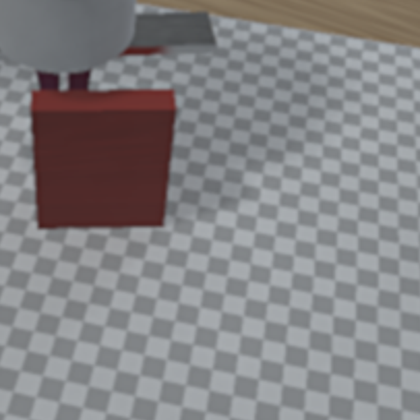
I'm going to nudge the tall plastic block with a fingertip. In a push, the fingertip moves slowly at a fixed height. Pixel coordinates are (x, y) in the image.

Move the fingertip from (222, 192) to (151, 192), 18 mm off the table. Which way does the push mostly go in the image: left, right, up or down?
left

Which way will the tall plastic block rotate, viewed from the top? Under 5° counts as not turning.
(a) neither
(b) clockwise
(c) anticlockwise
a
